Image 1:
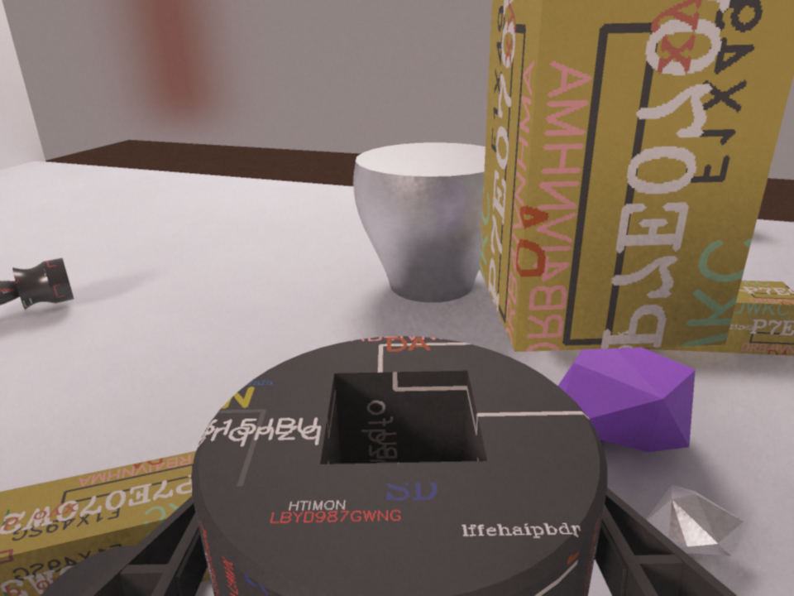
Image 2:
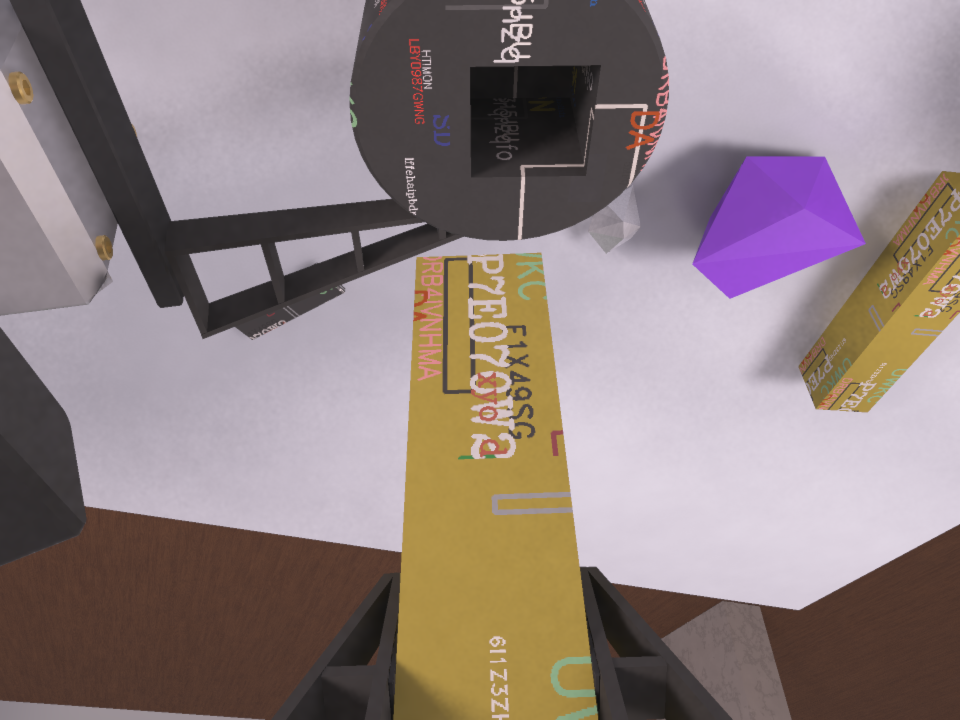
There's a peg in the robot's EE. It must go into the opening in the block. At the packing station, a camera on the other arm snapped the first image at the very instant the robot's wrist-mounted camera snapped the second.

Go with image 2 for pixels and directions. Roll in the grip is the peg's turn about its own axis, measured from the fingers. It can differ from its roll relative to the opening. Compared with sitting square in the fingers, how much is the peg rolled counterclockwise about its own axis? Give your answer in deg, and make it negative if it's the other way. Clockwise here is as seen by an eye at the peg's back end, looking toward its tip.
0
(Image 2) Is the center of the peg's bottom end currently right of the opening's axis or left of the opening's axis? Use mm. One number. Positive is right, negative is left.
-12.9
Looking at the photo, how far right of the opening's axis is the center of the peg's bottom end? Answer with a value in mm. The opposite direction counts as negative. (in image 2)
-12.9
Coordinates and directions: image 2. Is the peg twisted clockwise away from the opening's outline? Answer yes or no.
No
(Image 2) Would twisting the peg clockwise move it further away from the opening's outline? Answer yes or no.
No
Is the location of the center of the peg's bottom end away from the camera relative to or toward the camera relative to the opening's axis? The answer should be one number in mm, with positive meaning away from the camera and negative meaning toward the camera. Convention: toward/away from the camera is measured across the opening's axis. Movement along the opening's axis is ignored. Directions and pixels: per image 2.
+22.7
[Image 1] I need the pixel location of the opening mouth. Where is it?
(402, 412)
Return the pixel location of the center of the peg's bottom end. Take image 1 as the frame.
(585, 302)
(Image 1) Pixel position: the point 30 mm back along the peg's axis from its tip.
(619, 50)
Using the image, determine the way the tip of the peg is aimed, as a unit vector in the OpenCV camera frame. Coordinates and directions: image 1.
[0.02, 0.90, 0.43]
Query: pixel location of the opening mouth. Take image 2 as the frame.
(531, 124)
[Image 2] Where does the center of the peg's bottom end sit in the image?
(480, 299)
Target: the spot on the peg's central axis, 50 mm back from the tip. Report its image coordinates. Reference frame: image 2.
(488, 526)
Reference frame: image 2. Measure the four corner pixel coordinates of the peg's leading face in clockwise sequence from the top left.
(416, 257), (541, 252), (537, 336), (426, 340)
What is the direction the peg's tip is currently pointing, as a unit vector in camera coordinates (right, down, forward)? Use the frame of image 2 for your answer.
[-0.02, -0.76, 0.65]
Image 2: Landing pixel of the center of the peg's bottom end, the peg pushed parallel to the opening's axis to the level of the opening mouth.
(477, 221)
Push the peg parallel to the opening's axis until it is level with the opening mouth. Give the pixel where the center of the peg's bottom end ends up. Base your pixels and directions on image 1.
(565, 453)
